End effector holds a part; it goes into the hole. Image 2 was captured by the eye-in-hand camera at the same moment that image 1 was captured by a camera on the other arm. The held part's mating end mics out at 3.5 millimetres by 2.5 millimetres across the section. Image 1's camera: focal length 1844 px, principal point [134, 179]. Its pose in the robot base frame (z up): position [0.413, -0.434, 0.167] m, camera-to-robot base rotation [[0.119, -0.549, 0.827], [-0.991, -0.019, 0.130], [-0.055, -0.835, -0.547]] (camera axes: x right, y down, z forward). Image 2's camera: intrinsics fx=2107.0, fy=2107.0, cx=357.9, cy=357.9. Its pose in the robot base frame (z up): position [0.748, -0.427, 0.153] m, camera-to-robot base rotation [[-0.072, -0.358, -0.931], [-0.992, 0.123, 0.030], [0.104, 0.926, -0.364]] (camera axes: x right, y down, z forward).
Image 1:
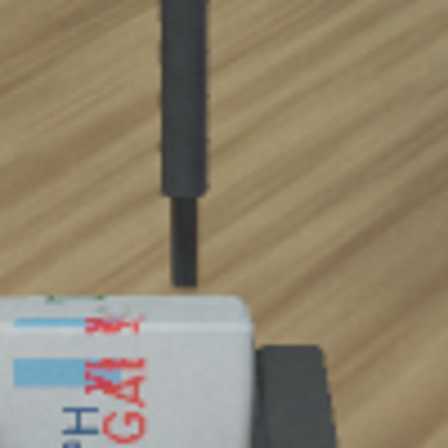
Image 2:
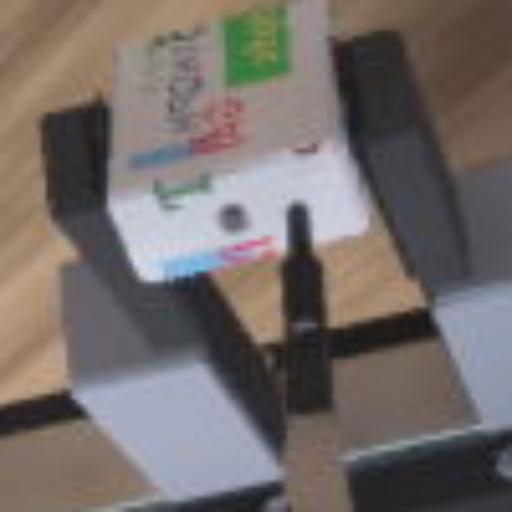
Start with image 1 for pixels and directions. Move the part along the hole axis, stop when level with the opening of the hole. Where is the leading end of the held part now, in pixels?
[185, 308]

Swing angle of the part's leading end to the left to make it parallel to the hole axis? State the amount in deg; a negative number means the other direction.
+0.4

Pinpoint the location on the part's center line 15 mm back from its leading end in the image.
[184, 131]

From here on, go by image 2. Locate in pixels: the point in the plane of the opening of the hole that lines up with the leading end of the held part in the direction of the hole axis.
[297, 200]

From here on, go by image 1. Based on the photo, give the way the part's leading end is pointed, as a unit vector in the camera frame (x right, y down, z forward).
[0.01, 0.98, 0.20]

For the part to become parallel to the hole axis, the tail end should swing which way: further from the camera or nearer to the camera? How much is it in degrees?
2.8 deg further

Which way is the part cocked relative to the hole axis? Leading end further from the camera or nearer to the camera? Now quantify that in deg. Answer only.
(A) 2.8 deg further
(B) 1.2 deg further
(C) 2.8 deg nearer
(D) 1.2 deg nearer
A

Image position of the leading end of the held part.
[185, 285]

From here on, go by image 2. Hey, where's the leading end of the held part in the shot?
[298, 214]

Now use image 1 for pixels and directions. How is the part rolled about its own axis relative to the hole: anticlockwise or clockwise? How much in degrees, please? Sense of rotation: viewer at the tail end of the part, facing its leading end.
Hard to tell from this view: somewhere between 46.0 deg clockwise and 1.0 deg clockwise. I'd look again from closer, or from another side.

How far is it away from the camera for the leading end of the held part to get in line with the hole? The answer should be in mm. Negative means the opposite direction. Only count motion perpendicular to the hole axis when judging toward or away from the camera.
-0.6

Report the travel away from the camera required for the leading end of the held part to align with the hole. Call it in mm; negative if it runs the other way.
-0.6

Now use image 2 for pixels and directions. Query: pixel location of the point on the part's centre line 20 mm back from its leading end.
[308, 356]

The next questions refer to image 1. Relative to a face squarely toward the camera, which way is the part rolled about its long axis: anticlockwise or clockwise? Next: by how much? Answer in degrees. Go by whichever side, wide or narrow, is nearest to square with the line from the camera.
Can't tell exactly from this view: somewhere between 51.0 deg clockwise and 6.0 deg anticlockwise. I'd look again from closer, or from another side.

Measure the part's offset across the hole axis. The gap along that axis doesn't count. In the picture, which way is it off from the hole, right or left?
right

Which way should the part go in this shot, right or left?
It should go left.

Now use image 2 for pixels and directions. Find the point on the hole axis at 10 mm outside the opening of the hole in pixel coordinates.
[235, 284]

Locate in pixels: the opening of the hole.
[233, 219]

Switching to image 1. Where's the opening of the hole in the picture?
[113, 309]
